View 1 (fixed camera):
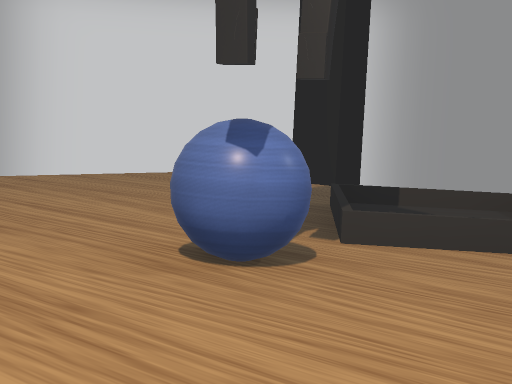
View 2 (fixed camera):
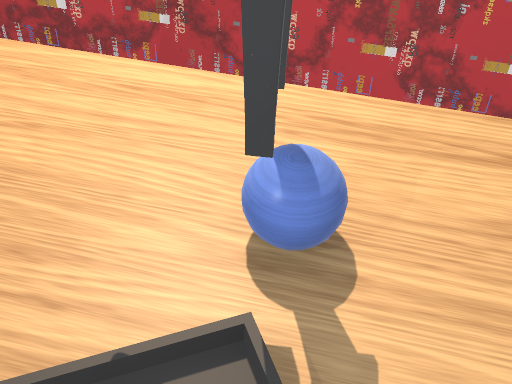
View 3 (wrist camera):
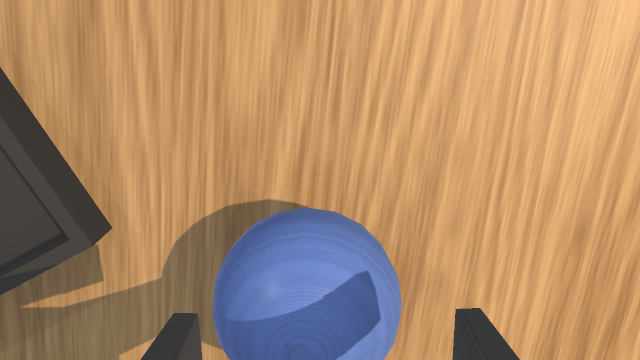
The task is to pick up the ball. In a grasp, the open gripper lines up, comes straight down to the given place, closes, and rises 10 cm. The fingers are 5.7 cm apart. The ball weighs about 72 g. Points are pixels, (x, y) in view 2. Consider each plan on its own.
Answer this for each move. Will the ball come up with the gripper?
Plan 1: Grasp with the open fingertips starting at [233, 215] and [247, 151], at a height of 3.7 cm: No
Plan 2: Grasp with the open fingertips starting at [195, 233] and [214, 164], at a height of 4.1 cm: No
